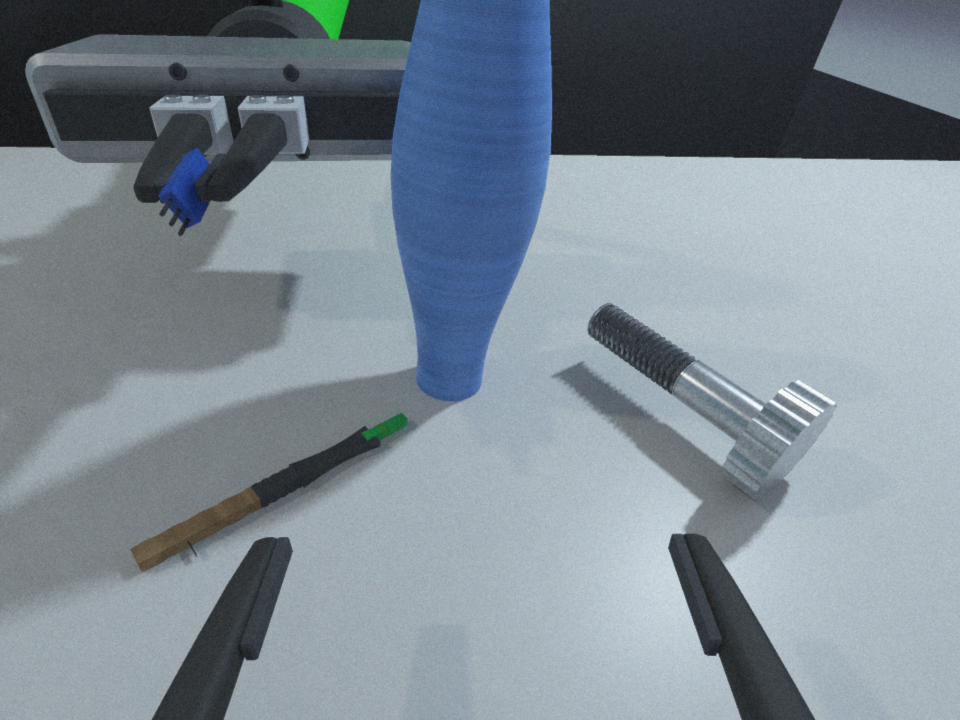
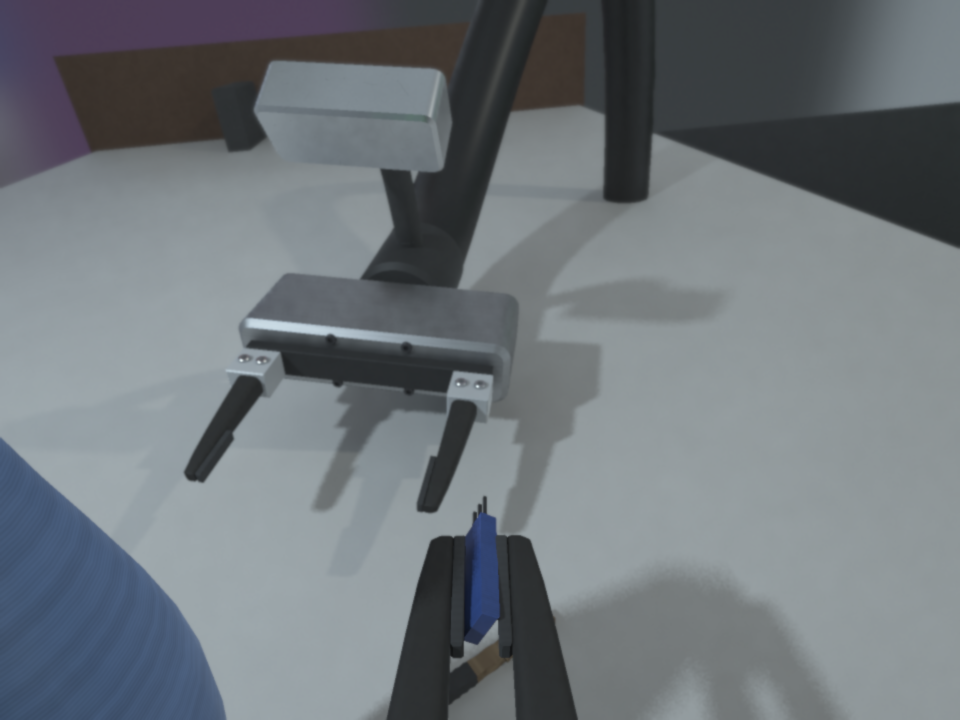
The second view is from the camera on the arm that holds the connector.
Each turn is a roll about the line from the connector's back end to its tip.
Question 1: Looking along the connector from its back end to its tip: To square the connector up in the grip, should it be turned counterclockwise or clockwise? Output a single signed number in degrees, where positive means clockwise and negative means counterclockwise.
-26
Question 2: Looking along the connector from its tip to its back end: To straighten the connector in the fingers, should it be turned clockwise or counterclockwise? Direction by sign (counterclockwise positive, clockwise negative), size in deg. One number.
-26
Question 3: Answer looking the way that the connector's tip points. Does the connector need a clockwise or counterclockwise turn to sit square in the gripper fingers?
Counterclockwise
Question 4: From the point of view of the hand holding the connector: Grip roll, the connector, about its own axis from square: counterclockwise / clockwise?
Clockwise
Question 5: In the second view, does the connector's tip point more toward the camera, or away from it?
Away
